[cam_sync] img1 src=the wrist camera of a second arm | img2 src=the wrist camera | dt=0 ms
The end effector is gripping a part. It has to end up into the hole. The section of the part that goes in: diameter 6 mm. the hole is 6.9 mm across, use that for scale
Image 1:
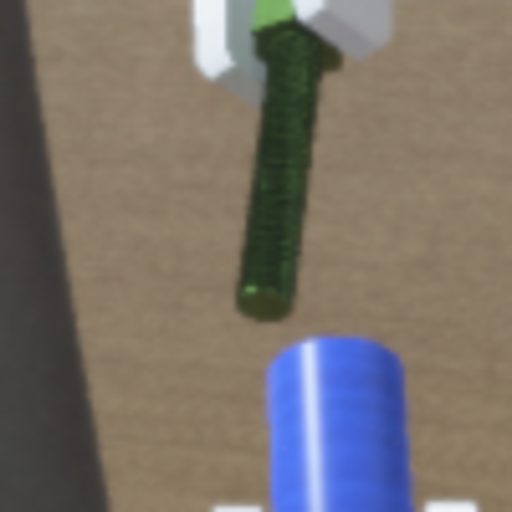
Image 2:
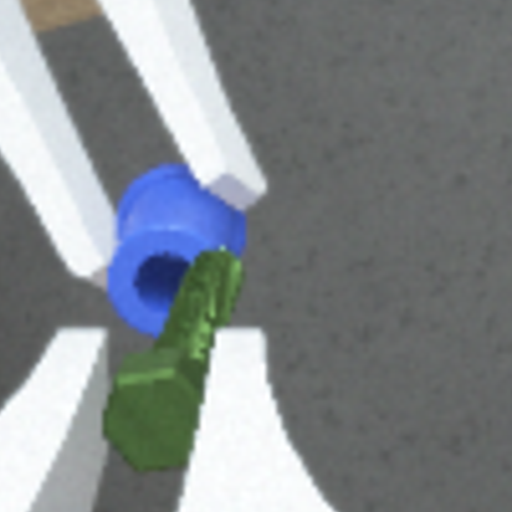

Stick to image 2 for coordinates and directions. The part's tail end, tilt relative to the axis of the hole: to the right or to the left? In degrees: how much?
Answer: Left, 5 degrees
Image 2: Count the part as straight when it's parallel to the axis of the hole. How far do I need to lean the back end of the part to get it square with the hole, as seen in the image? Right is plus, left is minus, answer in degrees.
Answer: 5°
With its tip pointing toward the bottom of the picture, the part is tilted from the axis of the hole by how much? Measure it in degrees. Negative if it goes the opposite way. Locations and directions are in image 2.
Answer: -5
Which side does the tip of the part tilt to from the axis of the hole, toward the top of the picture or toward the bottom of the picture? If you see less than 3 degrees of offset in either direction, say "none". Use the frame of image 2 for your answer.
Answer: Up
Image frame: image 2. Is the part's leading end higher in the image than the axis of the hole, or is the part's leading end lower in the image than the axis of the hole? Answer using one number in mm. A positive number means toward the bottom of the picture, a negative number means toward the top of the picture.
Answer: -3.3
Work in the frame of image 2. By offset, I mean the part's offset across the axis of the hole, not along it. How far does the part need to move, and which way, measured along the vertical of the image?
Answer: 3.3 mm toward the bottom
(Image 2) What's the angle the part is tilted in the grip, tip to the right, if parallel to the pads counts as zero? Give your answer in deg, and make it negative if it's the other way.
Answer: +5
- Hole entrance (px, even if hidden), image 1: (336, 370)
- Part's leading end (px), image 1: (264, 308)
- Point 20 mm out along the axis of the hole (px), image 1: (327, 200)
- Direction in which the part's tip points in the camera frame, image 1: [-0.03, 0.86, -0.51]
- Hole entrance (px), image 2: (166, 282)
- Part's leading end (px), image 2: (217, 272)
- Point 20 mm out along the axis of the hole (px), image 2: (151, 334)
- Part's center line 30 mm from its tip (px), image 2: (171, 385)
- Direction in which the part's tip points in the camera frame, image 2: [0.05, -0.31, 0.95]
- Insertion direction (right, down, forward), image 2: [-0.04, -0.22, 0.97]
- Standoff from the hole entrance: 8.4 mm
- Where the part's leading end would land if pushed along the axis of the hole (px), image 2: (221, 252)
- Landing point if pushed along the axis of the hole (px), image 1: (266, 381)
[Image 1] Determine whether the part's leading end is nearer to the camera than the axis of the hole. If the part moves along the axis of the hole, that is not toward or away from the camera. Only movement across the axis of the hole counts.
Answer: No
